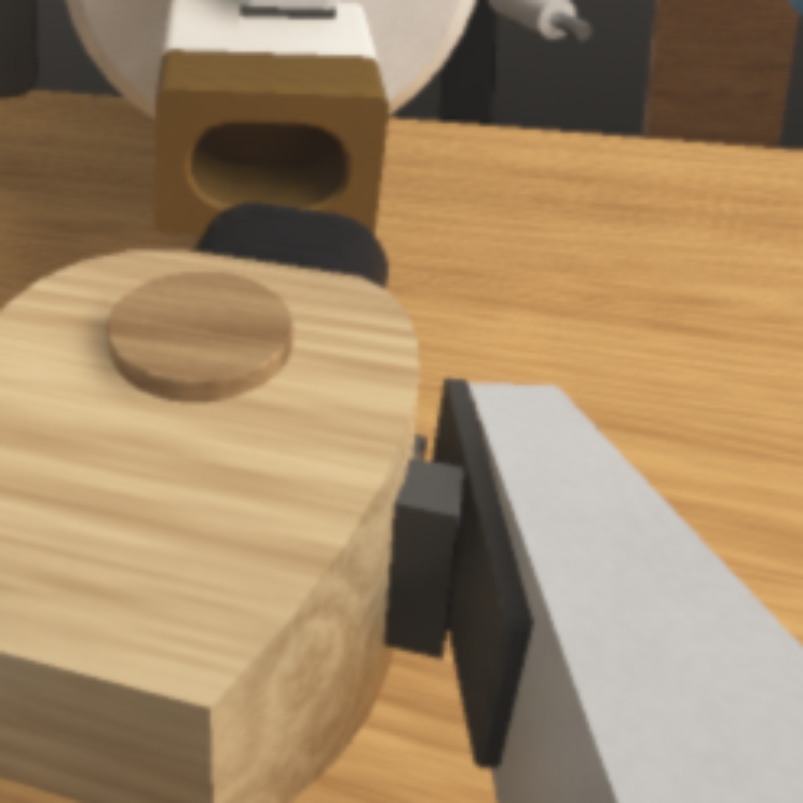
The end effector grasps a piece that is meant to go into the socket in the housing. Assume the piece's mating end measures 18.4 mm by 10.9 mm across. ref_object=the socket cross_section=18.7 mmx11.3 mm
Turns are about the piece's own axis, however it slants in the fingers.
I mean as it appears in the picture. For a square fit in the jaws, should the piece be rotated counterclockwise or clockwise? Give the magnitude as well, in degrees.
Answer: 3.0° clockwise
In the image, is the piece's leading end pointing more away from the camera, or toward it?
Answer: Away
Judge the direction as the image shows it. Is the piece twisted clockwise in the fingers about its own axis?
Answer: No
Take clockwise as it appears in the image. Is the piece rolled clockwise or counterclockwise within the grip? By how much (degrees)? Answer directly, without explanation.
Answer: 3.0° counterclockwise
